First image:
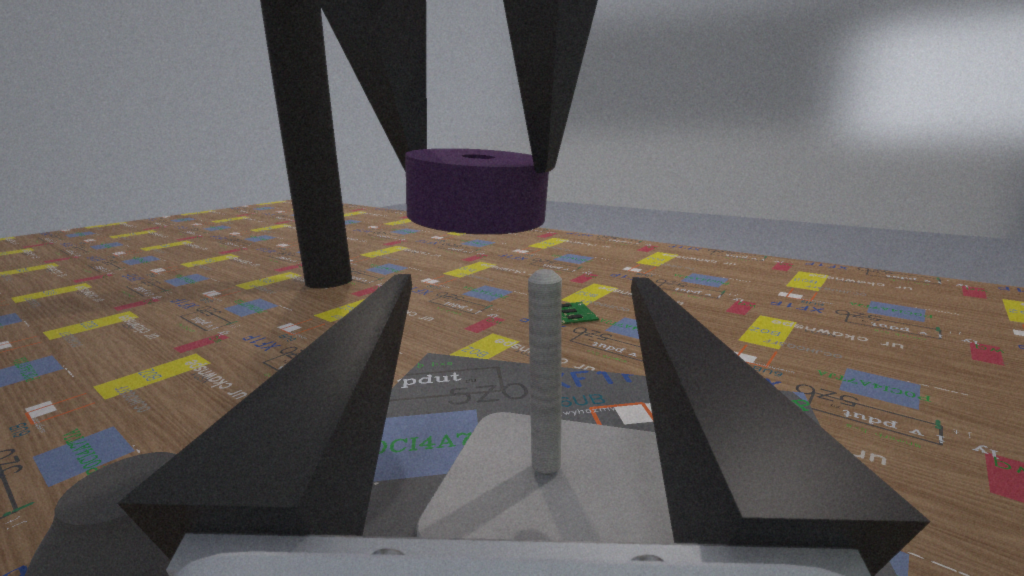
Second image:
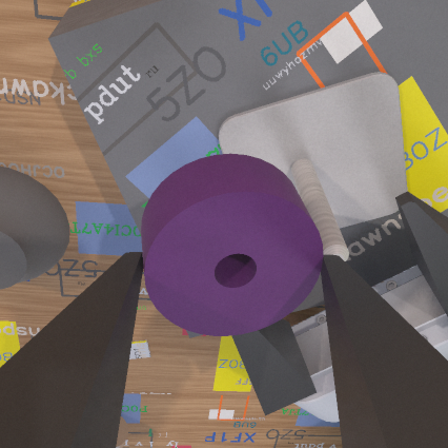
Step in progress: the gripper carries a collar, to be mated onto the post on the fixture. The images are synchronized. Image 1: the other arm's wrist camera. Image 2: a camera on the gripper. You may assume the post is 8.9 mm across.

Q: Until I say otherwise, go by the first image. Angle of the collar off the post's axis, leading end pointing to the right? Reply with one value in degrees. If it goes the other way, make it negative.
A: -5
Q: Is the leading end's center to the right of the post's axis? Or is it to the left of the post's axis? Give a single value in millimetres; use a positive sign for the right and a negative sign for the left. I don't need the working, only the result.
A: -19.2
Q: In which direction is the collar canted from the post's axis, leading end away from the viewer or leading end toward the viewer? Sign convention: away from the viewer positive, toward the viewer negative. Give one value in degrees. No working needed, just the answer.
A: 3
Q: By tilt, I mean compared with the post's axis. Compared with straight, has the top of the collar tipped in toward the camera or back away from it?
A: It has tipped 3 degrees in toward the camera.
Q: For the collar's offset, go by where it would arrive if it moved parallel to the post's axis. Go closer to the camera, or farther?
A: Closer.
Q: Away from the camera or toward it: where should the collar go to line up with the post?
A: Toward it
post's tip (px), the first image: (544, 271)
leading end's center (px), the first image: (476, 216)
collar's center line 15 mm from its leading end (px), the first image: (478, 169)
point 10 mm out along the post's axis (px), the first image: (544, 234)
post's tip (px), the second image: (336, 260)
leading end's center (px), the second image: (223, 228)
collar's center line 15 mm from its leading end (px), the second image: (232, 261)
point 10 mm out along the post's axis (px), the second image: (344, 280)
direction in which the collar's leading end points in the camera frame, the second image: [-0.16, -0.61, 0.78]
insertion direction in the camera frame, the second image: [-0.06, -0.62, 0.79]
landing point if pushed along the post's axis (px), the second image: (221, 210)
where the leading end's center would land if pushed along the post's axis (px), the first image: (477, 243)
